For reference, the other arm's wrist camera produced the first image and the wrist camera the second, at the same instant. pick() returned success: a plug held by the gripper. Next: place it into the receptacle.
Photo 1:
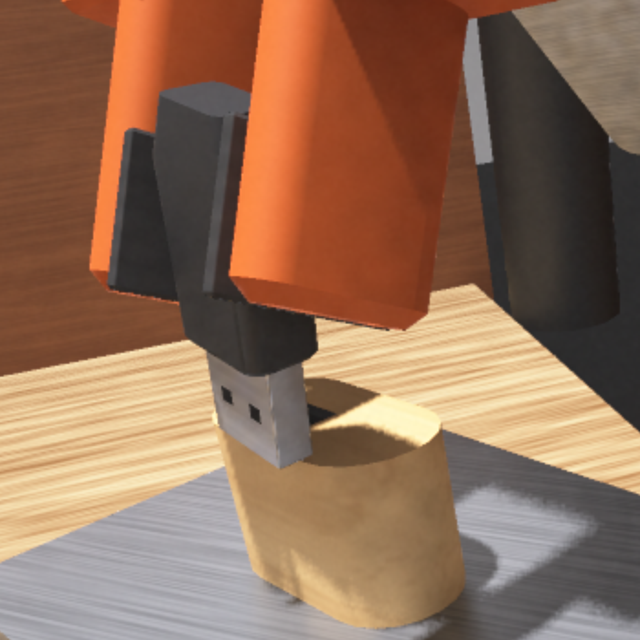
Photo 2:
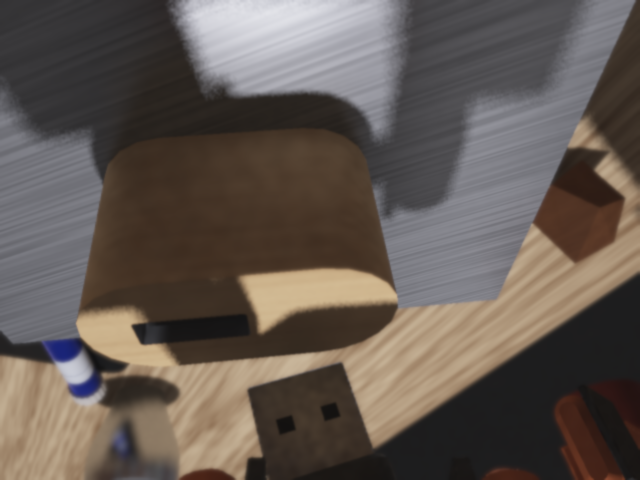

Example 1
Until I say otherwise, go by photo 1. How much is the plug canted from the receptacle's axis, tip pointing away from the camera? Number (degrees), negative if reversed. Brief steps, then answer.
If it were straight, the plug would be seen about 68° from end-on
It's seen about 58° from end-on
Its tail end leans 68 - 58 = 10° closer to the camera, so its tip points farther from the camera
Answer: 10
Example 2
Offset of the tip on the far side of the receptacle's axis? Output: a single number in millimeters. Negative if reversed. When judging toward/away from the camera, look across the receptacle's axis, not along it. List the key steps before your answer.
Photo 1: tip at (265, 441), receptacle at (292, 410)
Photo 2: tip at (295, 381), receptacle at (192, 330)
Let g be the gap along the axis, d the offset away from photo 1's camera, and s the offset to the right in photo 1
s ≈ -3.9 mm
In photo 1 it looks -2.8 mm out along the axis: 0.94 g + 0.35 d + 0.01 s = -2.8
In photo 2 it looks 12.6 mm across the axis (right is positive): -0.96 d + 0.3 s = 12.6
Solving: g = 2.4 mm, d = -14.3 mm
Answer: -14.3
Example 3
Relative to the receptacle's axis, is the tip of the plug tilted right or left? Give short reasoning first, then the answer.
Tip at (265, 441)
30 mm back along its center line: (227, 177)
If it were straight, that would be at (198, 167)
The difference has a component of 26.3 px right
At about 10.59 px/mm, that's 26.3 / 10.59 = 2.5 mm
Its tail end leans asin(2.5 / 30) = 5° that way, so its tip points left
Answer: left
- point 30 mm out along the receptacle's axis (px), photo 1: (236, 164)
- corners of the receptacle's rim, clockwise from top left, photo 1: (249, 407), (281, 394), (337, 413), (304, 428)
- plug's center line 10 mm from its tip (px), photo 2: (319, 461)
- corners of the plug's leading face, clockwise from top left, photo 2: (246, 387), (342, 360), (341, 375), (249, 401)
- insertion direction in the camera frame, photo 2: [-0.10, -0.78, 0.62]
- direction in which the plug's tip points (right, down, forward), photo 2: [-0.29, -0.75, 0.59]
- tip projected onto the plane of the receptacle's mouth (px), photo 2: (294, 362)
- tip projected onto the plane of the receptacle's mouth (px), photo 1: (270, 461)
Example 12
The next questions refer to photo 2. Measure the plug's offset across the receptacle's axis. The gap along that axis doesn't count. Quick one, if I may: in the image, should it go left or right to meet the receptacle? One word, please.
left
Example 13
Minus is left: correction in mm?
-11.7 mm
